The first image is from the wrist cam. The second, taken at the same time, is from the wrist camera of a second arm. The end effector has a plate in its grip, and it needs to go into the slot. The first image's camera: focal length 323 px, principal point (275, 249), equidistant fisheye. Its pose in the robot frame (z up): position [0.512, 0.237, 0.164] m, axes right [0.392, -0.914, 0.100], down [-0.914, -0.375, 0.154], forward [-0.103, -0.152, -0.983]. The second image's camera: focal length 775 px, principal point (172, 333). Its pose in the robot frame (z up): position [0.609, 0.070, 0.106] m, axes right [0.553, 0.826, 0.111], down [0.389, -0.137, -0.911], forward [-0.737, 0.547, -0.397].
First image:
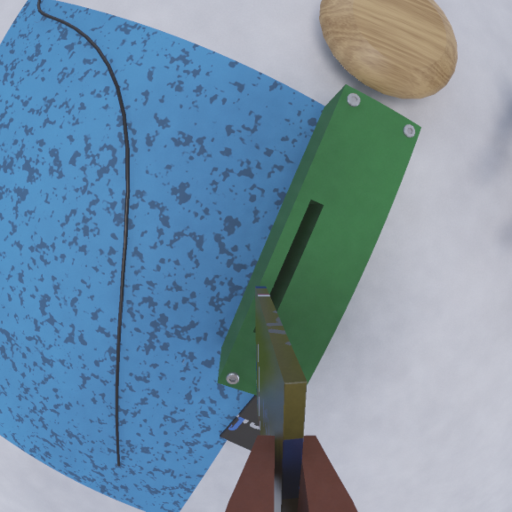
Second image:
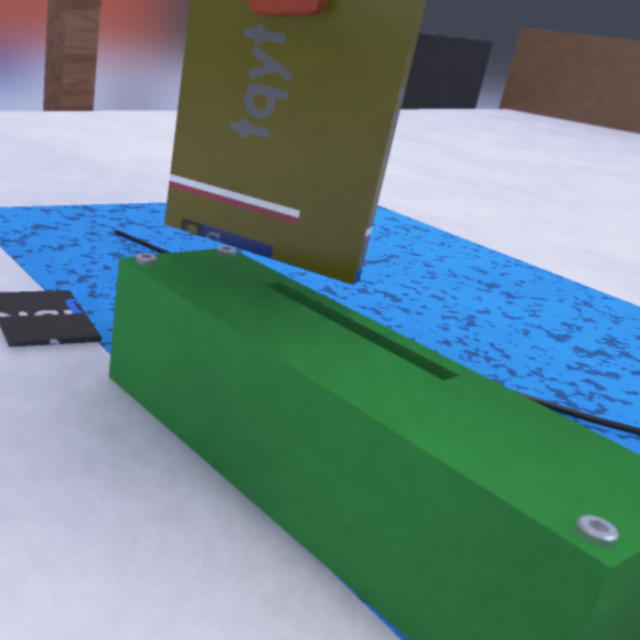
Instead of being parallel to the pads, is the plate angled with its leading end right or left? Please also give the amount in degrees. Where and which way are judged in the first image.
Left, 8°
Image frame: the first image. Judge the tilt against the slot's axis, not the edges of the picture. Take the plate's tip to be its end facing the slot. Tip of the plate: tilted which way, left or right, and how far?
2° to the left
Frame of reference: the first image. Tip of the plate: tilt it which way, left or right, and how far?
2° to the right
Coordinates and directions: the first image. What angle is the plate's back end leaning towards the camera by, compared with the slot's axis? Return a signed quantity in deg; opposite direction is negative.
1
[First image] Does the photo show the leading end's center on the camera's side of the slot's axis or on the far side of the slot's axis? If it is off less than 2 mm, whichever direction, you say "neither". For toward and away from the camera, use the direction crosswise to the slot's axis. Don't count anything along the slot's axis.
Far side
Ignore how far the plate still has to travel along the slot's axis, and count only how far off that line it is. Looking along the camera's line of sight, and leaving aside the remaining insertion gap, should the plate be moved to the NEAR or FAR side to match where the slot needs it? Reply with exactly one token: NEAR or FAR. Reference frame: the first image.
NEAR
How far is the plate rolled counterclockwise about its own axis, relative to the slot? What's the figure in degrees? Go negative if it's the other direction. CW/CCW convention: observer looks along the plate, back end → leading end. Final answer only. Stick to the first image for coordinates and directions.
23
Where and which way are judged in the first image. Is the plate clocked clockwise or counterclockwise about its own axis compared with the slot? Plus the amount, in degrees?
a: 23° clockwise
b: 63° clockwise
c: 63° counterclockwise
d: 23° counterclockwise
d
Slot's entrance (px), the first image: (287, 270)
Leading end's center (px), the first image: (260, 354)
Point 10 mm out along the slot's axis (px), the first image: (291, 276)
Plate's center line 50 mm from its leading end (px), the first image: (277, 431)
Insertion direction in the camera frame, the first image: [-0.10, -0.15, 0.98]
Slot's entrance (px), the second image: (351, 324)
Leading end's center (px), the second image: (256, 251)
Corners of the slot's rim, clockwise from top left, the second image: (263, 284), (279, 281), (460, 375), (443, 380)
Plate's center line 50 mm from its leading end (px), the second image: (289, 59)
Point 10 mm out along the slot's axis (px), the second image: (359, 286)
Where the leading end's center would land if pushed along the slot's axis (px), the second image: (252, 277)
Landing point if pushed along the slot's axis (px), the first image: (259, 346)
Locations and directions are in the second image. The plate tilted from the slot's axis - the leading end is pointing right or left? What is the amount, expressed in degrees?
Left, 1°
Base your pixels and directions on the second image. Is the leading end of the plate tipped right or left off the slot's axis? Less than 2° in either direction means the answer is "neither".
neither
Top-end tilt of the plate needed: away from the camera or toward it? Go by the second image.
The top end needs tilting 2° away from the camera.
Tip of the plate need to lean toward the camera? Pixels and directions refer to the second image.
Yes
